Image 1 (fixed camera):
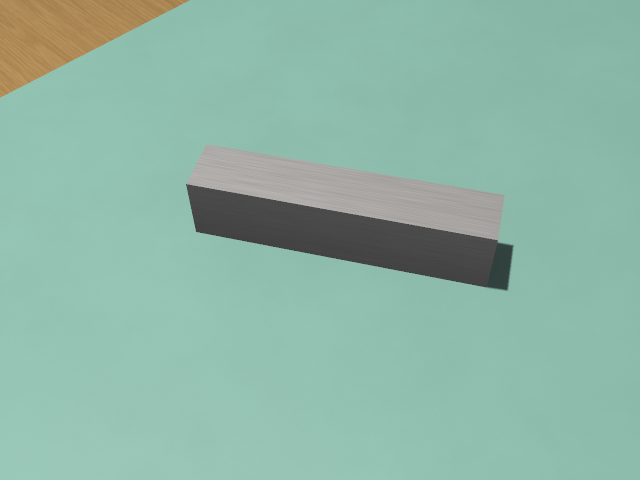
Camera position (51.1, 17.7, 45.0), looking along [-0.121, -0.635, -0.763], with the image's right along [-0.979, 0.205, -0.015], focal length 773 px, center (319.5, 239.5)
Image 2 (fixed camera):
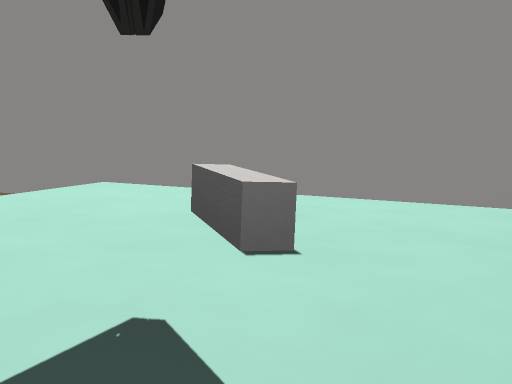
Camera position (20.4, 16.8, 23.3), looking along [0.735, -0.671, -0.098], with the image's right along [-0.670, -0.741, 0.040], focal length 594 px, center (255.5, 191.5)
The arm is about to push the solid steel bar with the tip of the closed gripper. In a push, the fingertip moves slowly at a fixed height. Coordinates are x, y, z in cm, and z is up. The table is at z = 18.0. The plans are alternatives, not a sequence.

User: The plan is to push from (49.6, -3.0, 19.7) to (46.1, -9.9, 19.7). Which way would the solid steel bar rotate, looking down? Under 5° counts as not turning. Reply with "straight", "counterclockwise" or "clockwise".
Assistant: clockwise

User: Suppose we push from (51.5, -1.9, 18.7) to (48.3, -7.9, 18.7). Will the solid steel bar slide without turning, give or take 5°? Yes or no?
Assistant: No

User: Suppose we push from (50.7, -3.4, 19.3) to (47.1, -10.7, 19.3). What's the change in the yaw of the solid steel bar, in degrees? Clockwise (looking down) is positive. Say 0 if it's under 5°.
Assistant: 51

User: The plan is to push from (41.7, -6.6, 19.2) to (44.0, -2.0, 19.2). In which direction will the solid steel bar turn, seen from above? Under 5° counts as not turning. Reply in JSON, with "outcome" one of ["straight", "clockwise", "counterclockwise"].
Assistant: {"outcome": "clockwise"}

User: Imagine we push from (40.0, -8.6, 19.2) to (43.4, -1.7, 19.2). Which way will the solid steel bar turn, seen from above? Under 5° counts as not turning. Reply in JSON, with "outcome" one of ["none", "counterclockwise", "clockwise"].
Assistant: {"outcome": "clockwise"}
